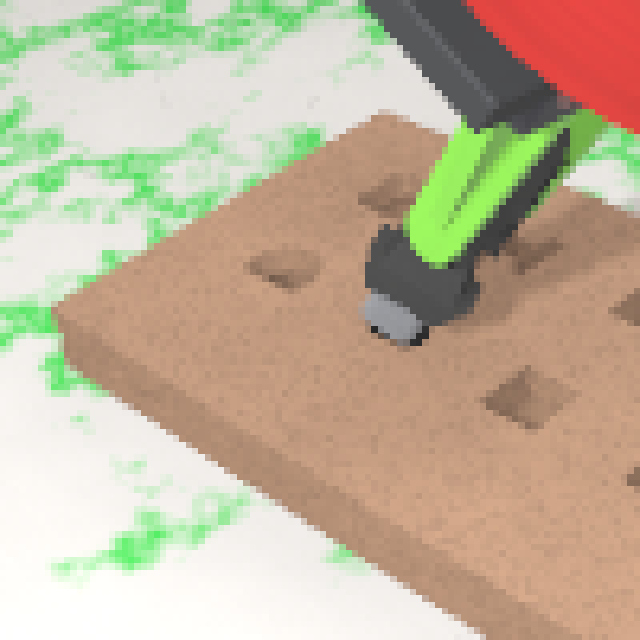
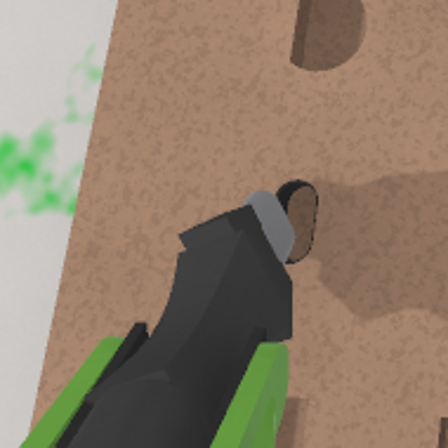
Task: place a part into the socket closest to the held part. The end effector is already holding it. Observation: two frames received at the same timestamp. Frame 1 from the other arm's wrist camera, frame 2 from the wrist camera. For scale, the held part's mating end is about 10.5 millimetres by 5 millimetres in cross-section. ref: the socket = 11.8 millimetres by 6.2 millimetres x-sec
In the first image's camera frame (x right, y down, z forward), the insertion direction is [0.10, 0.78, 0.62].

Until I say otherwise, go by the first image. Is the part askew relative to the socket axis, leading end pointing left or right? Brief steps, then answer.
Leading end at [387, 322]
10 mm back along its center line: [409, 291]
If it were straight, that would be at [380, 274]
The difference has a component of 26.0 px right
At about 5.99 px/mm, that's 26.0 / 5.99 = 4.3 mm
Its tail end leans asin(4.3 / 10) = 25° that way, so its leading end points left
Final answer: Left
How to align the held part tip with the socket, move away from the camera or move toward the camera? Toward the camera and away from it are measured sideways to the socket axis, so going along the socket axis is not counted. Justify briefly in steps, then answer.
The first image: leading end at [387, 322], socket at [398, 329]
The second image: leading end at [271, 219], socket at [292, 221]
Let g be the gap along the axis, d the offset away from the first image's camera, and s the offset to the right in the first image
s ≈ -1.7 mm
In the first image it looks 1.5 mm out along the axis: 0.81 g + 0.59 d = 1.5
In the second image it looks 0.4 mm across the axis (down is positive): -0.85 d + 0.53 s = 0.4
Solving: g = 3.0 mm, d = -1.5 mm
Final answer: Away
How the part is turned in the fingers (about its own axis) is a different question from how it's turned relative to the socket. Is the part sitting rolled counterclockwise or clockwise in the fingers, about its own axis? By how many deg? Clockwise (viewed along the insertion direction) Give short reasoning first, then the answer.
Across its leading end, its midline runs from [363, 307] to [412, 337]
Square in the fingers, that would run from [370, 300] to [405, 344]
So it's rolled about 24° counterclockwise
Final answer: Counterclockwise, 24°
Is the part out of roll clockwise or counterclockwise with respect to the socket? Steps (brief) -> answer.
Across its leading end, its midline runs from [363, 307] to [412, 337]
Matched to the socket, that would run from [370, 300] to [405, 344]
So it's rolled about 24° counterclockwise
Final answer: Counterclockwise
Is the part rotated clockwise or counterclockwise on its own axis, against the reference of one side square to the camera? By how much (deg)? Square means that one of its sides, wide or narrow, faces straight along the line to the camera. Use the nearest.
Hard to tell from this view: probably between 13° clockwise and 29° counterclockwise. A closer look or another angle would help.
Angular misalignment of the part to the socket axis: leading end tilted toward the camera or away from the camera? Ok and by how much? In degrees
Away, 24°
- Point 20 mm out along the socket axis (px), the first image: [385, 233]
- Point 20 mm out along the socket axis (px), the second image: [243, 210]
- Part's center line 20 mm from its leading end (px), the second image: [229, 299]
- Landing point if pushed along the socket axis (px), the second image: [278, 220]
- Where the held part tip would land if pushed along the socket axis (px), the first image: [389, 336]
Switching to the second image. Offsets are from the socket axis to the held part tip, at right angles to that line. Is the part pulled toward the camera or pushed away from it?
pushed
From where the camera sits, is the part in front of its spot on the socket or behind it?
behind
